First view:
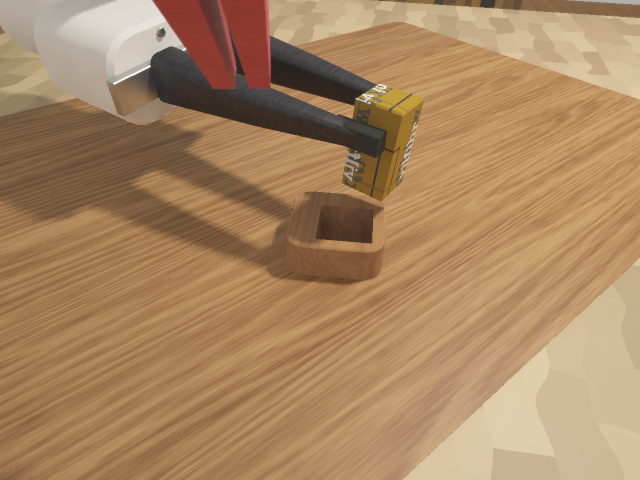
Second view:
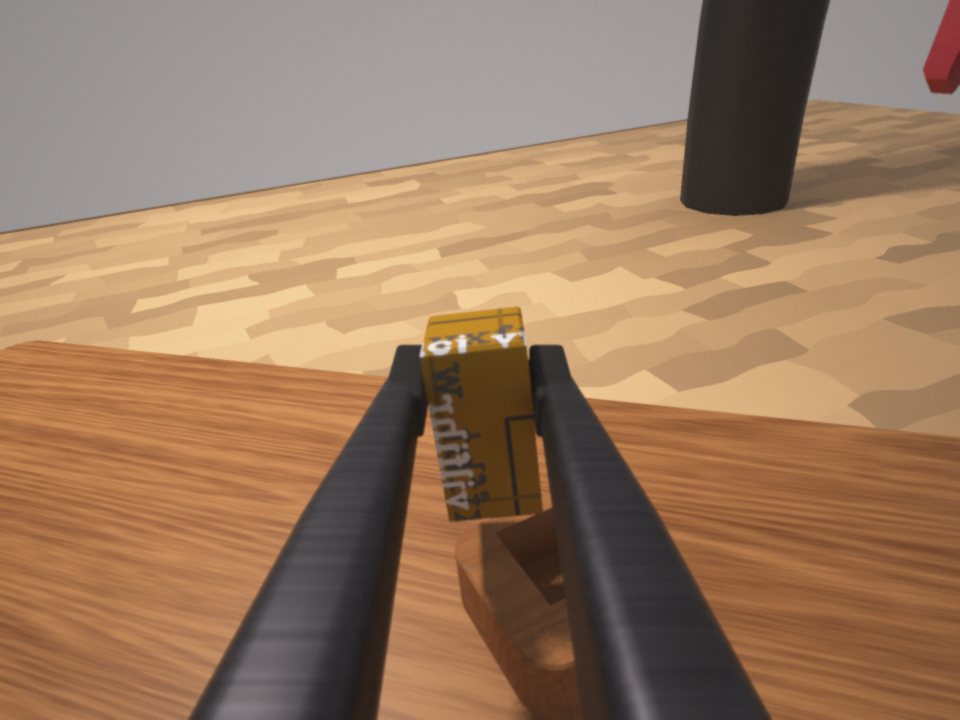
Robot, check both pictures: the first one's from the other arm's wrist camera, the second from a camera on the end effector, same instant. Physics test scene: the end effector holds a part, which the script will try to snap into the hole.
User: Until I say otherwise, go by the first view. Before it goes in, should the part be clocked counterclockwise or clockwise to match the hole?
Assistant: counterclockwise
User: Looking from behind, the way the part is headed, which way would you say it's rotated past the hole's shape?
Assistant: Clockwise.
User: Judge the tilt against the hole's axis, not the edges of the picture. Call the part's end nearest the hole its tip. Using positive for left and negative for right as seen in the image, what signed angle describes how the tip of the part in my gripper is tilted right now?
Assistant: 5°
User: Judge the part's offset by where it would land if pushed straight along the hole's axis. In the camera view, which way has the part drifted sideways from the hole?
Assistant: To the right
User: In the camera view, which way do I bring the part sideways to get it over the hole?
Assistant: To the left
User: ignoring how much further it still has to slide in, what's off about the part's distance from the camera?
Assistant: it's too far
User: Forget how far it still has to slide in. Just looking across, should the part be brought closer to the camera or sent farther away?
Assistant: closer
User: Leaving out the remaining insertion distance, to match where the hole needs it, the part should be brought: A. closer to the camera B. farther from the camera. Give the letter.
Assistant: A
